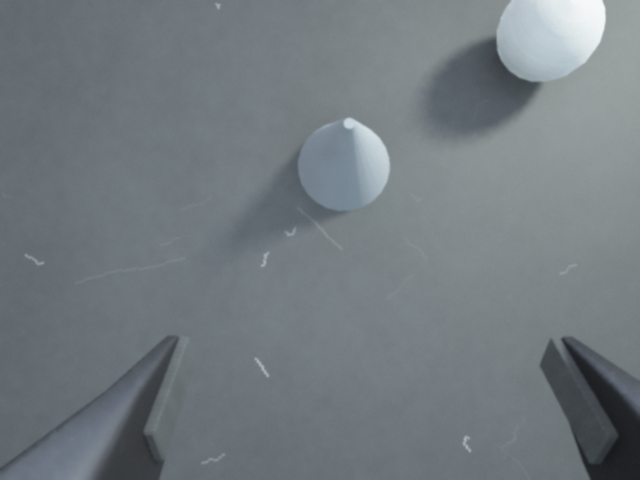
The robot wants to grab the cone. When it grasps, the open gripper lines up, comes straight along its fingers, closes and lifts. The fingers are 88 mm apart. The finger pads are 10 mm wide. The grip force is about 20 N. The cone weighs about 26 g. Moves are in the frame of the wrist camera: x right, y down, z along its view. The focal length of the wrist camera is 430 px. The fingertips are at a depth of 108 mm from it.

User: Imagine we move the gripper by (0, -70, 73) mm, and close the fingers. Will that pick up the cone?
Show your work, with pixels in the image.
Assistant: Open fingertips: (243, 139) and (452, 138)
Their height above the table: 23 mm
Way in: clear.
The fingers overlap it by 22 mm from their tips.
Width at the pads: 27 mm
Once gripped, the pads press on it about 20° from head-on.
Weight: about 26 g
Center of mass: (344, 156)
The pads can hold that.
Answer: Yes.

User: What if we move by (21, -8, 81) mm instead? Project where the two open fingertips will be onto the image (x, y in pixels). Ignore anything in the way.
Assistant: (295, 285) and (496, 285)

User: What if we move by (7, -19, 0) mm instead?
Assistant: (219, 274) and (570, 274)

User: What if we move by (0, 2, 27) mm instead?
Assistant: (218, 332) and (498, 333)
